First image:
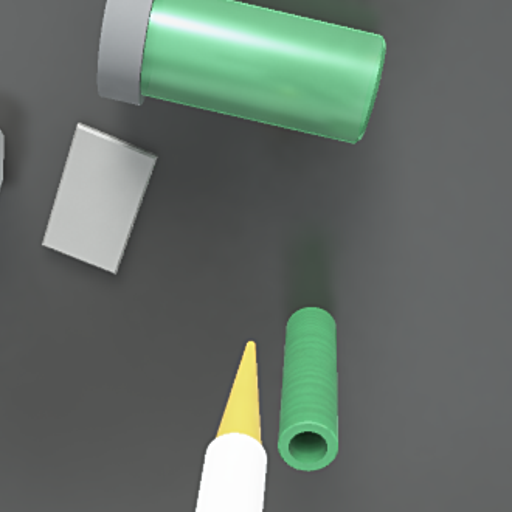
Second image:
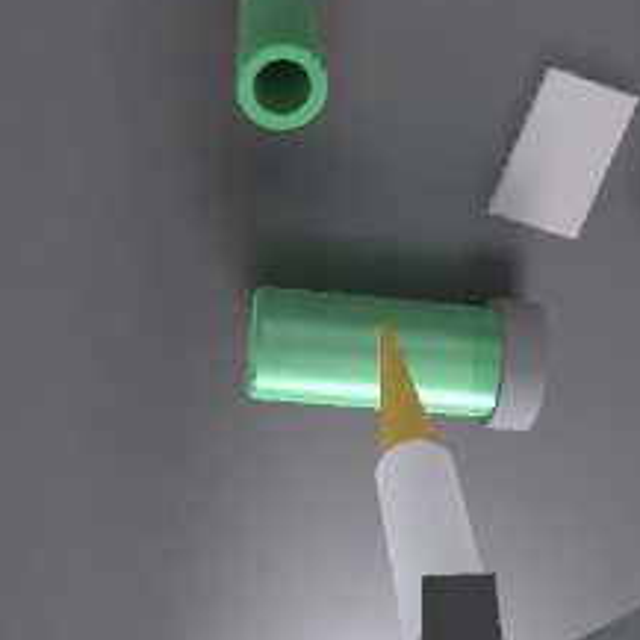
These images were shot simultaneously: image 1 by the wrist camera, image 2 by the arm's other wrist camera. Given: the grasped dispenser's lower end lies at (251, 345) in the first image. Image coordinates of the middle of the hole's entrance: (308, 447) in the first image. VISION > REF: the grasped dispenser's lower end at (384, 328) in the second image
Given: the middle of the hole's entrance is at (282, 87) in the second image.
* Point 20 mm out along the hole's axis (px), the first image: (306, 498)
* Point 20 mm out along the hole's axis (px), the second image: (285, 127)
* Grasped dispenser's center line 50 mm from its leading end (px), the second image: (424, 515)
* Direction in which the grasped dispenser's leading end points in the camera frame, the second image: [-0.16, -0.57, 0.80]
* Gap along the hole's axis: 16.5 mm
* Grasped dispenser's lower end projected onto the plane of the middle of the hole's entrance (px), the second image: (374, 283)
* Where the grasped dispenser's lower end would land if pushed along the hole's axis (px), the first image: (255, 308)
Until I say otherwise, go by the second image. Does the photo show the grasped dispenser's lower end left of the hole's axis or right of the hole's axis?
Right
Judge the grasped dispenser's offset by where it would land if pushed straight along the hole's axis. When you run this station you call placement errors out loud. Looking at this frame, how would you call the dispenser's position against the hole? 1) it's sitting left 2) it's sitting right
2
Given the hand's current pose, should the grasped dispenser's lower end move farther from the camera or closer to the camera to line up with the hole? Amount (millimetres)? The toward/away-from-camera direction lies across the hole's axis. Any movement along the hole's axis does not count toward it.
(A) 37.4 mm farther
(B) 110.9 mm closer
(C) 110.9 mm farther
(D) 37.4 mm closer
D
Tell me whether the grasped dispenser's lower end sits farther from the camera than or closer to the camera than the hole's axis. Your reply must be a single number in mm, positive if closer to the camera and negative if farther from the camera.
-37.4
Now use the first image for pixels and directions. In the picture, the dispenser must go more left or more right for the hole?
More right
